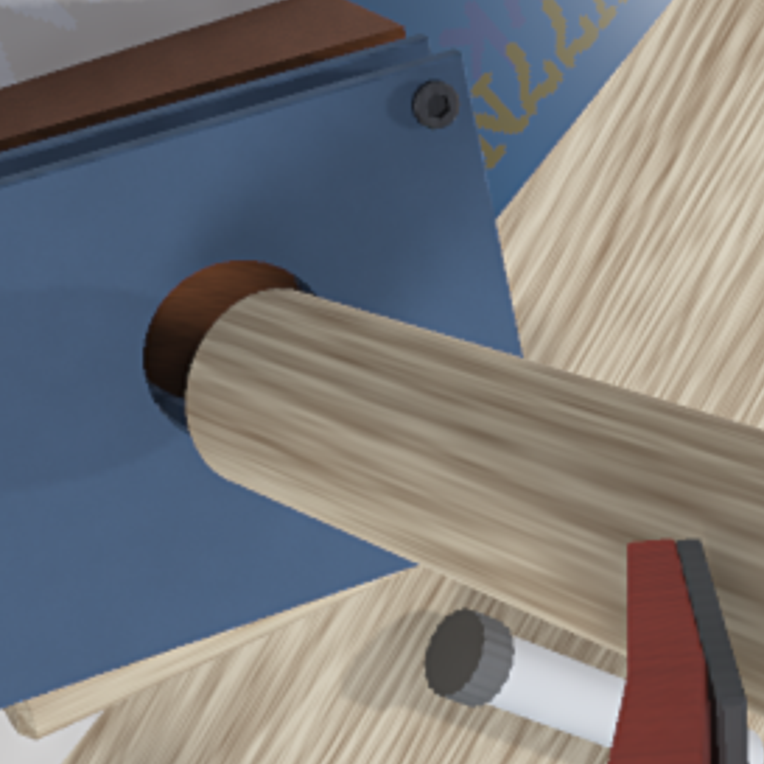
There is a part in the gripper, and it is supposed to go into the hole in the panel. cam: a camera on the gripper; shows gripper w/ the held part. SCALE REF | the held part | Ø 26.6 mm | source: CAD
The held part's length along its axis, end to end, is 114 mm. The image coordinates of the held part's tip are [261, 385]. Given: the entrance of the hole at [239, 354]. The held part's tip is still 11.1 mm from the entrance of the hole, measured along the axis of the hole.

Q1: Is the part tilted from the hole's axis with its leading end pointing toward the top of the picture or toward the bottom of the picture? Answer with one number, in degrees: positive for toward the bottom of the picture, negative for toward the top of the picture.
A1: 2
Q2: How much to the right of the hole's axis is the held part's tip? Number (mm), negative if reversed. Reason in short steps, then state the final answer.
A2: Leading end at [261, 385], hole at [239, 354]
Gap along the axis ≈ 11.1 mm
Pushed straight in, it lands at [244, 360]
Its miss has a component of 4.1 px to the right
Scale that way ≈ 7.13 px/mm
Offset = 4.1 / 7.13 = 0.6 mm
Answer: 0.6
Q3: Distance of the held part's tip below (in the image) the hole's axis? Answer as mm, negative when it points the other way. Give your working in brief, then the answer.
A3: Leading end at [261, 385], hole at [239, 354]
Gap along the axis ≈ 11.1 mm
Pushed straight in, it lands at [244, 360]
Its miss has a component of 5.9 px toward the bottom of the picture
Scale that way ≈ 6.89 px/mm
Offset = 5.9 / 6.89 = 0.9 mm
Answer: 0.9
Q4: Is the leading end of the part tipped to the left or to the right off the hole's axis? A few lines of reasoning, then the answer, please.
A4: Leading end at [261, 385]
50 mm back along its center line: [522, 481]
If it were straight, that would be at [364, 529]
The difference has a component of 170.7 px to the right
At about 8.68 px/mm, that's 170.7 / 8.68 = 19.7 mm
Its rear end leans asin(19.7 / 50) = 23° that way, so its leading end points to the left
Answer: Left
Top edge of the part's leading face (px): [257, 302]
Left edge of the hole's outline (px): [142, 363]
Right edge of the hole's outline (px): [333, 345]
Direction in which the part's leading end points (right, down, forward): [-0.65, -0.25, 0.71]
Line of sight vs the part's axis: 38 degrees
